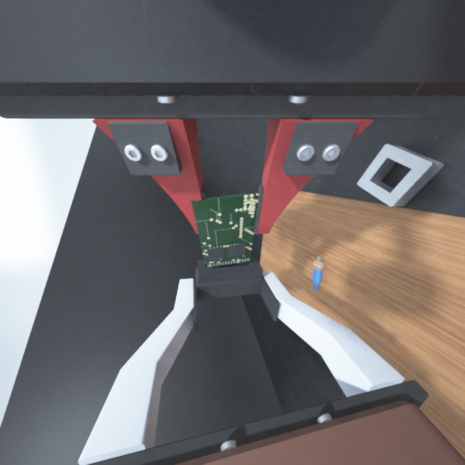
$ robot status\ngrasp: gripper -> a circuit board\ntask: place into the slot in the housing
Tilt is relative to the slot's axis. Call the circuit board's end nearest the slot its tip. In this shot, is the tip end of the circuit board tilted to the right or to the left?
It's tilted to the right.

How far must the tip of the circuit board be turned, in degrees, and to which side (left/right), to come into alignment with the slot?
4 degrees, left

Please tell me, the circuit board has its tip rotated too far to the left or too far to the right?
Too far to the right.

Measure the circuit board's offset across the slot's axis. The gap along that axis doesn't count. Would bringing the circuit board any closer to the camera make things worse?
Yes

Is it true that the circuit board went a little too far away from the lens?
No

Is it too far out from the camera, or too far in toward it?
Too far in toward the camera, 5 mm.

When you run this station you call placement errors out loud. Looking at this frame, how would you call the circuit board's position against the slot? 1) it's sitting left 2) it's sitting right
1

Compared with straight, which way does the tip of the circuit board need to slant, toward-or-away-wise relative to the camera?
Toward the camera

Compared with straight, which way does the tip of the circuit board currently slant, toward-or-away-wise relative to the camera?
Away from the camera

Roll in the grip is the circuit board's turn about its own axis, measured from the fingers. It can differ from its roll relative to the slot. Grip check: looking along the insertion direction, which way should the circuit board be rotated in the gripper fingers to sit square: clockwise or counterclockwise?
Clockwise
